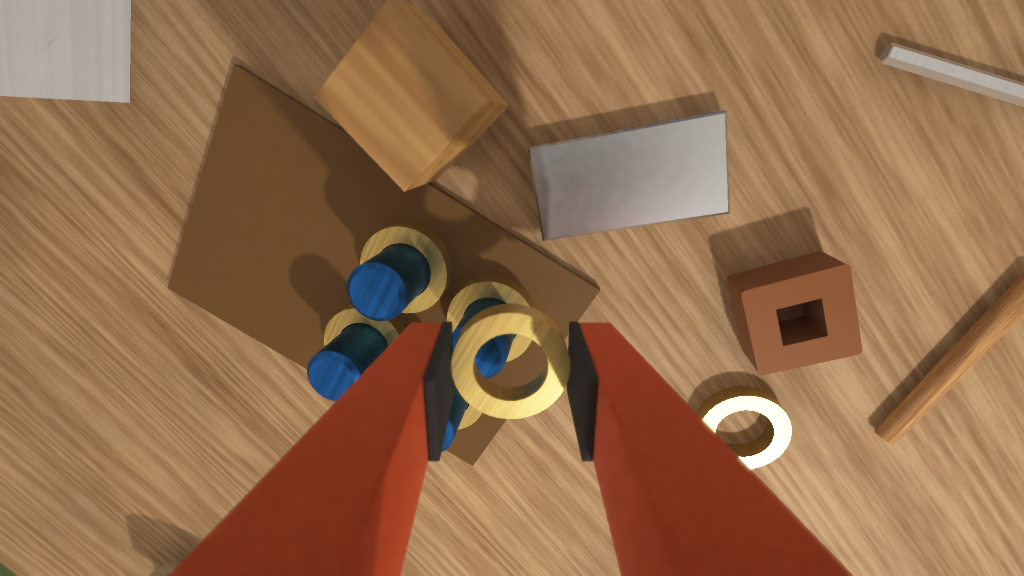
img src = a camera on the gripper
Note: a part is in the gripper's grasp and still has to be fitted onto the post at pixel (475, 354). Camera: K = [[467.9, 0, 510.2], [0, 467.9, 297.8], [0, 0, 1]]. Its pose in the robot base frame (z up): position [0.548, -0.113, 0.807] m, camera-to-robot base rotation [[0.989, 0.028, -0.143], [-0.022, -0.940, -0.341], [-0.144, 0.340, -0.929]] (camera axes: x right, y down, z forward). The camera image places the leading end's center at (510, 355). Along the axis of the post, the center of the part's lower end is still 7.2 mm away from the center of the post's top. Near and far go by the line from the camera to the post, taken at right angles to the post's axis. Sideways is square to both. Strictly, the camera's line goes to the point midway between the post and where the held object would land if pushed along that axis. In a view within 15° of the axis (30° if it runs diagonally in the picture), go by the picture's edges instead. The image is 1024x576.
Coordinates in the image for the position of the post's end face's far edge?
(467, 375)

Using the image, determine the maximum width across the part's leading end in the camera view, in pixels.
112

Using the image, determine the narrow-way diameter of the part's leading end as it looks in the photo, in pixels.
101

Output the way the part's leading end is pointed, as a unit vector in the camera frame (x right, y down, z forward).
[0.00, -0.33, 0.94]

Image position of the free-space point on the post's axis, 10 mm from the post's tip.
(466, 375)

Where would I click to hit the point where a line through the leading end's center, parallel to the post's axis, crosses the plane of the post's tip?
(515, 342)

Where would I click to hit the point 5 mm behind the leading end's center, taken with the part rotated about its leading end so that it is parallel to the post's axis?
(507, 366)

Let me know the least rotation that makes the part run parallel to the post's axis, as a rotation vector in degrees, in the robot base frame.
[0, -8, 0]

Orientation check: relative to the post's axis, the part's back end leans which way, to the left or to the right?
Right

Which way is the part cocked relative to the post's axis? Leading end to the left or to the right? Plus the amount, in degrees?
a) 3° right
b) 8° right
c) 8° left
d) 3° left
c

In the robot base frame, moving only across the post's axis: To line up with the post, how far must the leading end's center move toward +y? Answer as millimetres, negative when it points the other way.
-3.9

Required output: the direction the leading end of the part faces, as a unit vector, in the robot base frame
[-0.14, -0.01, -0.99]

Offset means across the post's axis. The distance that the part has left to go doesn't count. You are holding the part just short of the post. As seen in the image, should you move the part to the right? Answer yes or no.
No

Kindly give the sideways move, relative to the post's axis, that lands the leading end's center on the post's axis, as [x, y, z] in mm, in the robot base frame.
[-9.9, -3.9, 0.0]

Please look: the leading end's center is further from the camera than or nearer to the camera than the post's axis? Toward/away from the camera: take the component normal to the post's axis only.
Nearer

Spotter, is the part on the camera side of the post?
Yes

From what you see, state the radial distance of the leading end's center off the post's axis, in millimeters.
10.6

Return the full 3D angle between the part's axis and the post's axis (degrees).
8
